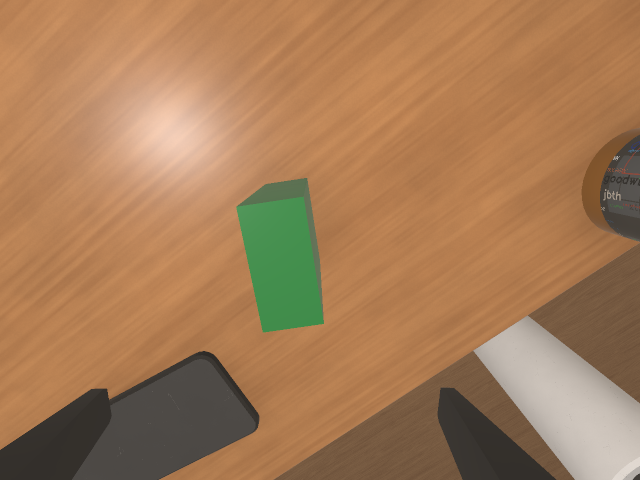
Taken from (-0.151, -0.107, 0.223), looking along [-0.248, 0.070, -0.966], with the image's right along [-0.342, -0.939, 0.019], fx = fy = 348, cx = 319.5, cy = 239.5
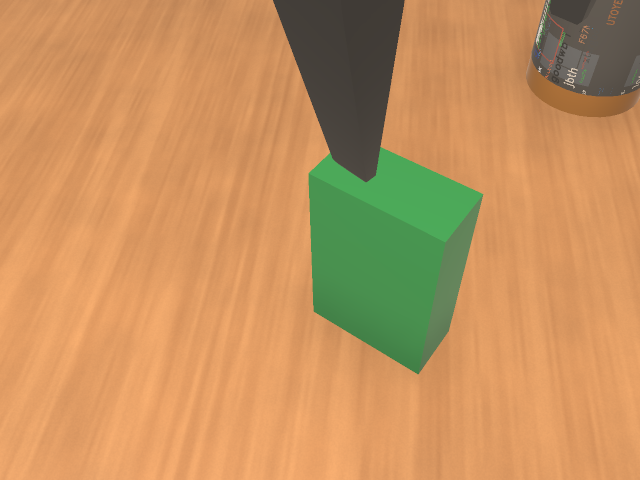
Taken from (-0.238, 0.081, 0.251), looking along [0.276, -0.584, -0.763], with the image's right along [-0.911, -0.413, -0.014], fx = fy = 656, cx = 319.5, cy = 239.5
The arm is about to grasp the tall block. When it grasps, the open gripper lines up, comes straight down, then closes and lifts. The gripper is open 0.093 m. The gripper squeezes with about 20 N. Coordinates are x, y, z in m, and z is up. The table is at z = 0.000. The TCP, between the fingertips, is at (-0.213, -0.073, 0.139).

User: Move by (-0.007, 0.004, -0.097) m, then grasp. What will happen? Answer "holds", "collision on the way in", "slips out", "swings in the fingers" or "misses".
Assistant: holds

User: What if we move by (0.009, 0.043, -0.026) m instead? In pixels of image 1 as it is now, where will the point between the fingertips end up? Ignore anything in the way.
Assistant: (161, 367)

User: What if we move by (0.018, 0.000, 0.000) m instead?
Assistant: (251, 349)

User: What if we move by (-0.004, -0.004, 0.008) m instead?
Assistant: (291, 432)

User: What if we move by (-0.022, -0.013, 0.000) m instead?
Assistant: (345, 446)

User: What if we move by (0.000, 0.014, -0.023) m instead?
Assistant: (245, 367)

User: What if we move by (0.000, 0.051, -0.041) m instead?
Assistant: (170, 368)

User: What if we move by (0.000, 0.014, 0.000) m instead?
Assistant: (230, 416)
